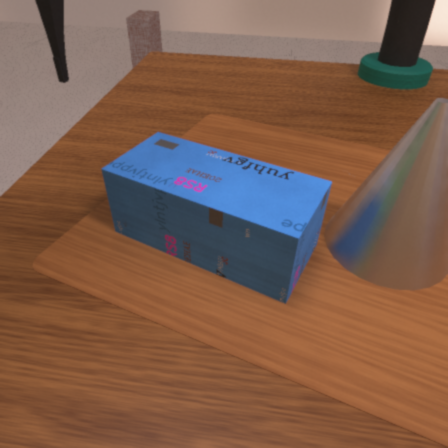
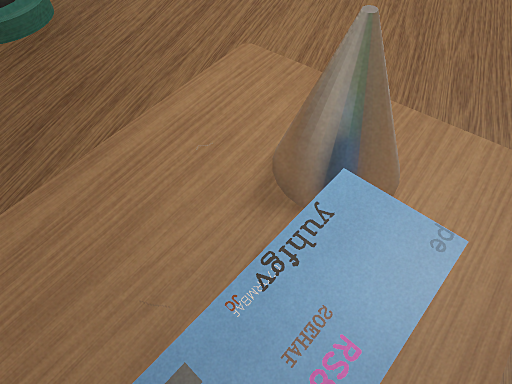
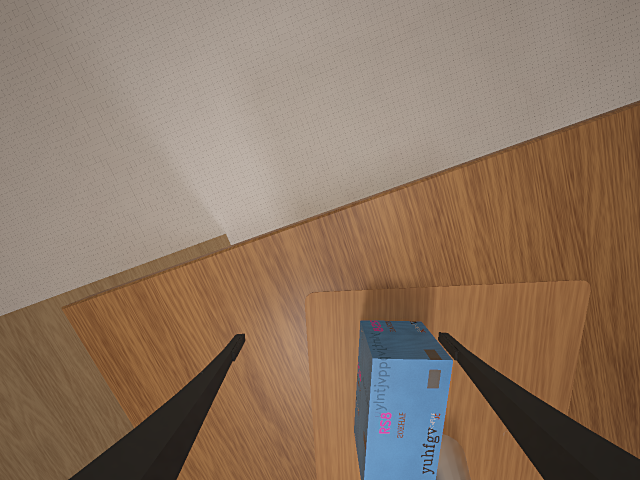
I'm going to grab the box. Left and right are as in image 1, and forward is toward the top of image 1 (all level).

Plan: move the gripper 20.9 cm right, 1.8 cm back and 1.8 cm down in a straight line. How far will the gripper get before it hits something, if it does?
All the way
